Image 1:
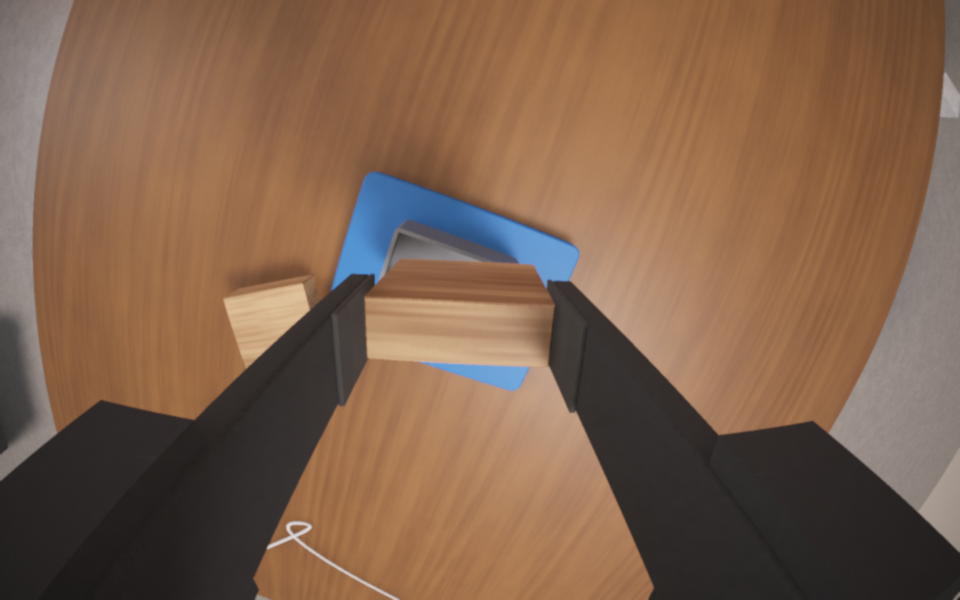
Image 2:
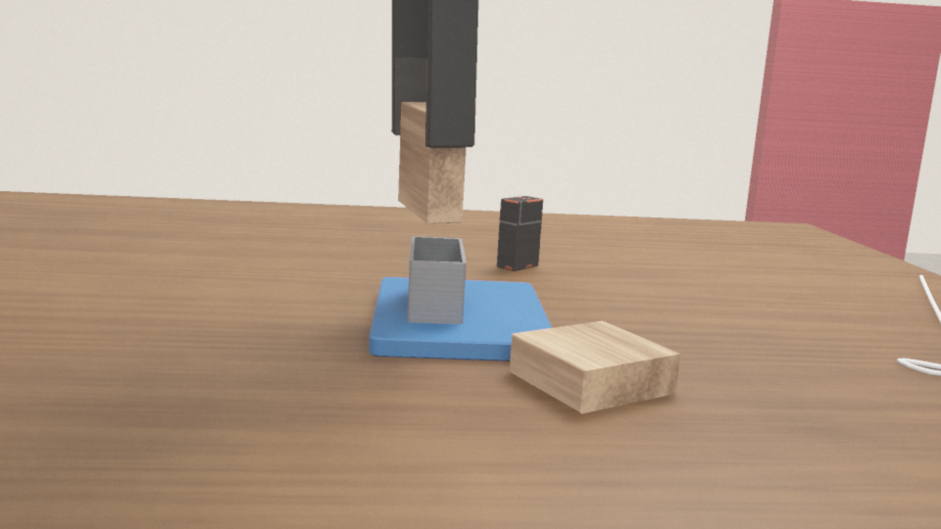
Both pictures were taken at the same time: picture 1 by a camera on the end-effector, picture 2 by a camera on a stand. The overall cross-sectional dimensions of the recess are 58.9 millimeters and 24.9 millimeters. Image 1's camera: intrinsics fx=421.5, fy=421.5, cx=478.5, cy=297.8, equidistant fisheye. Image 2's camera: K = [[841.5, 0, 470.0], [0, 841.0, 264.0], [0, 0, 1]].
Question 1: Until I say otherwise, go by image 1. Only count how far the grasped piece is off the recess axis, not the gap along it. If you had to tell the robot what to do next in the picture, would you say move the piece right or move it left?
I'd say move it left.
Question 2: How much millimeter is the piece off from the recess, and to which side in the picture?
6.0 mm to the right
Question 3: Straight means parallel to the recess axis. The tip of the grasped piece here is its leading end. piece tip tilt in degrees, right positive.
3
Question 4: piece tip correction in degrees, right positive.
-3
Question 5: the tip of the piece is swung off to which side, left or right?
right
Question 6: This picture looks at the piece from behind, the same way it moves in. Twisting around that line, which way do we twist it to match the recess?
Clockwise.
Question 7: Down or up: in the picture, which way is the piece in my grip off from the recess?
up
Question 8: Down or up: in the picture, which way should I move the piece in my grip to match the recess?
down
